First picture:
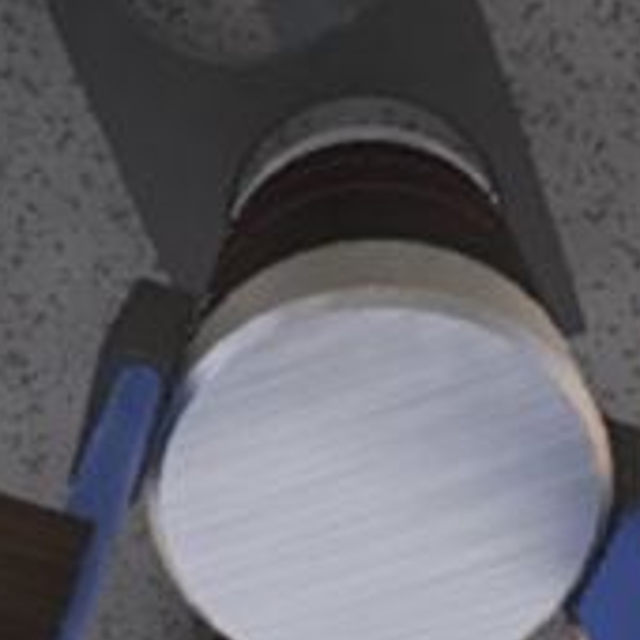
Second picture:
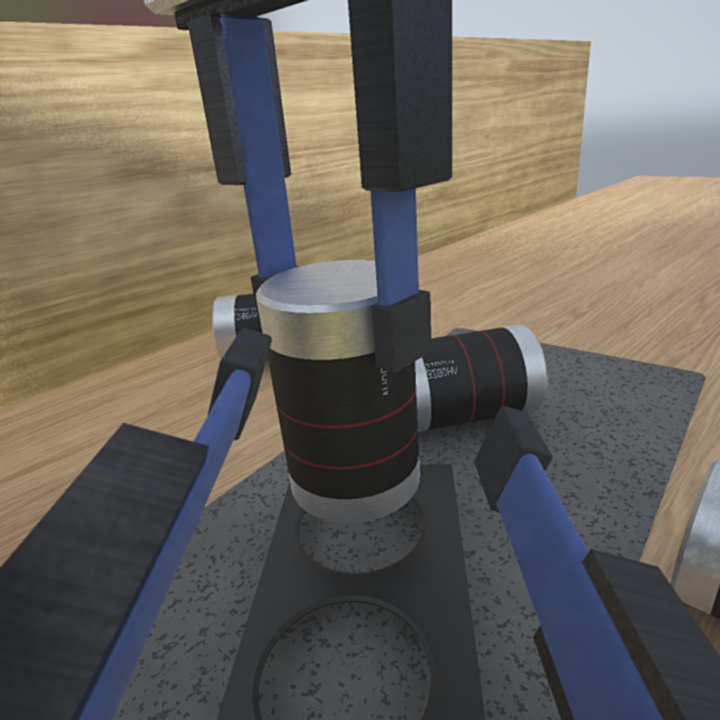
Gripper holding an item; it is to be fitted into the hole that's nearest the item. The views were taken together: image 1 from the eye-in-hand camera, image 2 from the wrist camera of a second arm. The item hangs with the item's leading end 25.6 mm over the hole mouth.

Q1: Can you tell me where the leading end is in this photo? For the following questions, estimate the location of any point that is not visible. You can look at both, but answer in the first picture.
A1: (368, 264)
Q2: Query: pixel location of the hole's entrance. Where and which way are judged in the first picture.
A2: (365, 229)
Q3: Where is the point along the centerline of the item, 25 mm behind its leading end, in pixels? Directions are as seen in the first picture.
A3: (370, 306)
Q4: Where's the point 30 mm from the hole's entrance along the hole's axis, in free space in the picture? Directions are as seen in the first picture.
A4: (368, 271)
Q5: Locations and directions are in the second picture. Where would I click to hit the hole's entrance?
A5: (360, 520)
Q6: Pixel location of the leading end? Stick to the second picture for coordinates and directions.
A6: (355, 480)
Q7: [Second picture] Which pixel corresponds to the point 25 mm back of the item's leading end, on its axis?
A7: (351, 436)
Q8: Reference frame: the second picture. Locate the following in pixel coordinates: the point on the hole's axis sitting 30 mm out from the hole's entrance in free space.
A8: (354, 472)
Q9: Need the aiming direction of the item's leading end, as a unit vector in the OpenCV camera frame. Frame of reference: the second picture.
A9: [0.08, 0.89, 0.45]
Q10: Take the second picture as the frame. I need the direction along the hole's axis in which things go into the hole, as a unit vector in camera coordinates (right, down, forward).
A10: [0.08, 0.89, 0.44]
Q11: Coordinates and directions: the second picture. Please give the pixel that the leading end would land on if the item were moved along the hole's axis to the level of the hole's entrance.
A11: (360, 520)
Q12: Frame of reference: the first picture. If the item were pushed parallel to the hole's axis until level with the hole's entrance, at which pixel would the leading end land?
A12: (365, 229)
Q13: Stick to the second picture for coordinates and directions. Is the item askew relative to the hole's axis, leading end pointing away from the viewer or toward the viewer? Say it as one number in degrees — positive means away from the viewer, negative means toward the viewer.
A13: 0
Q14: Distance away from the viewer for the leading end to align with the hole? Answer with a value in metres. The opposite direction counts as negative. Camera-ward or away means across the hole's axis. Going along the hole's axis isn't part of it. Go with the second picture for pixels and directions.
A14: -0.0001
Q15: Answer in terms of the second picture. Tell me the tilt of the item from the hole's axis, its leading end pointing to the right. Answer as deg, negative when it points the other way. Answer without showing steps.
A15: 0
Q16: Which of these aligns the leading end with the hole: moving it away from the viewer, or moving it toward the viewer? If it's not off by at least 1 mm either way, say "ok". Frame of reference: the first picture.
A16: ok
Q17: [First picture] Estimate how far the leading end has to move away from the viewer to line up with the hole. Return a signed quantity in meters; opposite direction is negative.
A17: -0.0001
